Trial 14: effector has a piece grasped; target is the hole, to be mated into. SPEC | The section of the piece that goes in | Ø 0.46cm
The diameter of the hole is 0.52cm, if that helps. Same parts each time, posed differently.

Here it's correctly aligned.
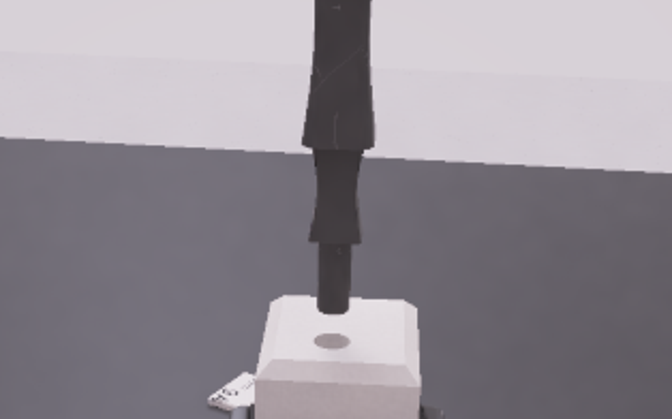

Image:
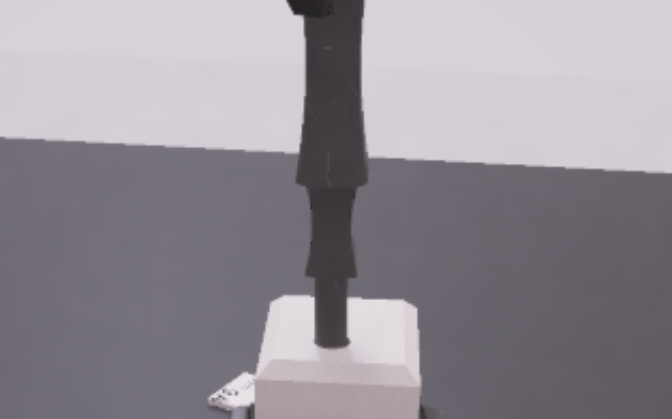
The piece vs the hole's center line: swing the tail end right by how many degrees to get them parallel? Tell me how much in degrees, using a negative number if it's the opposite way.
+1.3

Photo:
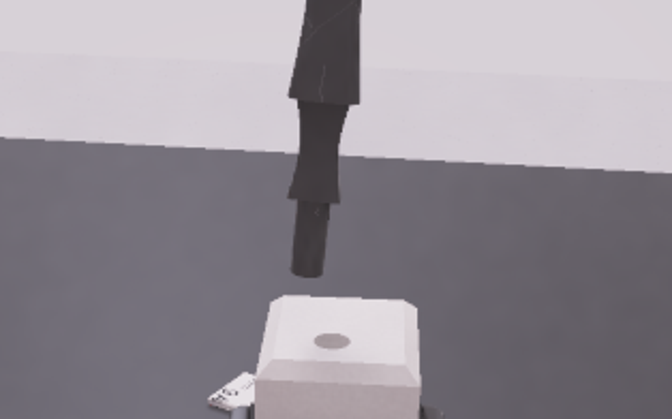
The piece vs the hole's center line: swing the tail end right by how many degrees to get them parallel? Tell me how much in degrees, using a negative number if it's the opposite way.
-4.2
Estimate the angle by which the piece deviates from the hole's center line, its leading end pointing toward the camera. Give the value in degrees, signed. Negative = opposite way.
+4.3

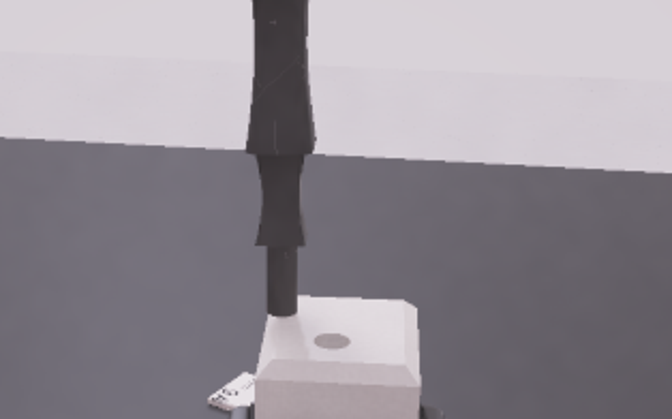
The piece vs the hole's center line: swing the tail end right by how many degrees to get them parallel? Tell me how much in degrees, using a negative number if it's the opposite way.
+1.1
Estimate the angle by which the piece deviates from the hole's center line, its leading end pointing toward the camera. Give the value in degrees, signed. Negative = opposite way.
+4.8

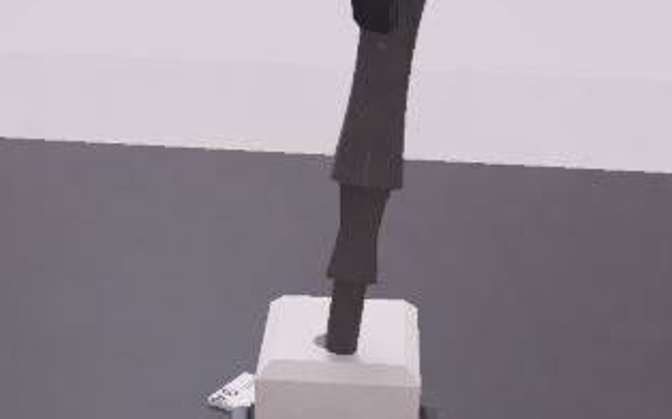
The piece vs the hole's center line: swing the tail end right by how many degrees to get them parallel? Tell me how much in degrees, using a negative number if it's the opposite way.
-5.9
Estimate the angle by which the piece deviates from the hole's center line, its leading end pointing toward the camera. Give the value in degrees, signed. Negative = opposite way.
+4.6

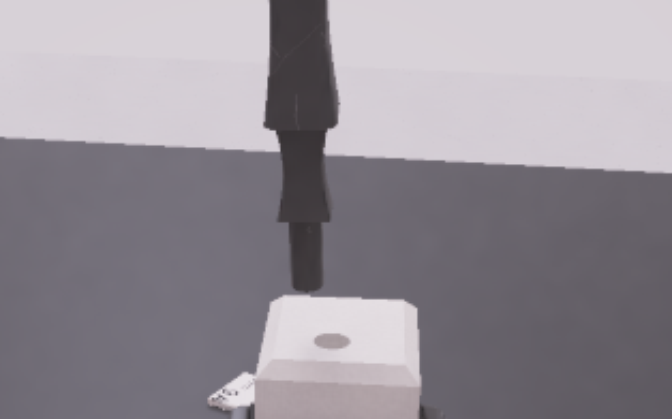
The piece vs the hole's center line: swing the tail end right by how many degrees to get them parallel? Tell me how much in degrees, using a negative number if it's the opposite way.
+2.7
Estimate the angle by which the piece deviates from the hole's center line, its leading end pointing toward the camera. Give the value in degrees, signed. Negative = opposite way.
-3.6

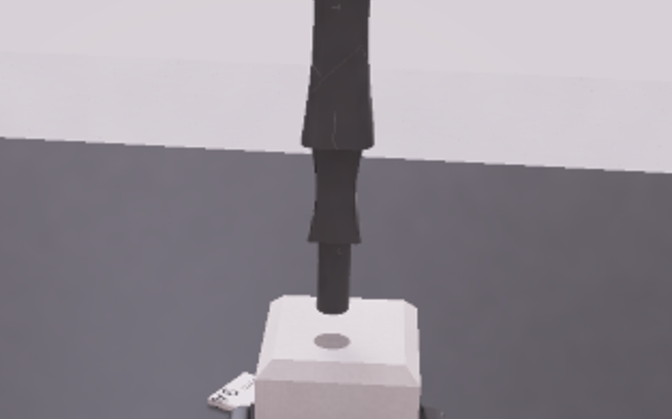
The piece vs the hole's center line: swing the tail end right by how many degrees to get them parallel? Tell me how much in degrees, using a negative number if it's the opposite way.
+0.1
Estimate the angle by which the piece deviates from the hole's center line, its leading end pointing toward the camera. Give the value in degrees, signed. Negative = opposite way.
-0.1

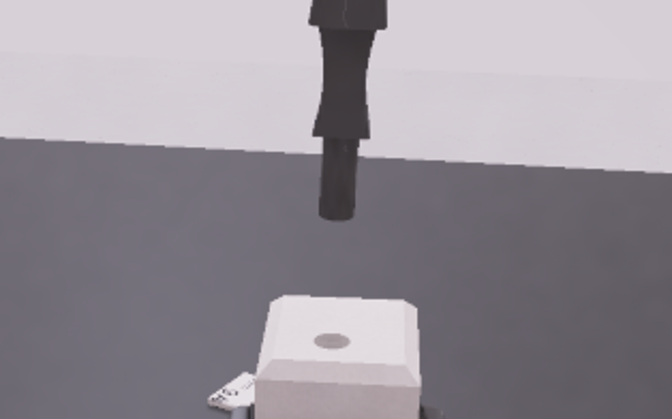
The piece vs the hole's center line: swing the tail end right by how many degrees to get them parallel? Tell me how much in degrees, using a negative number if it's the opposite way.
-1.6
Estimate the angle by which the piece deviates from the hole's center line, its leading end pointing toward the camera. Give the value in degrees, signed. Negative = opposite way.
+1.4
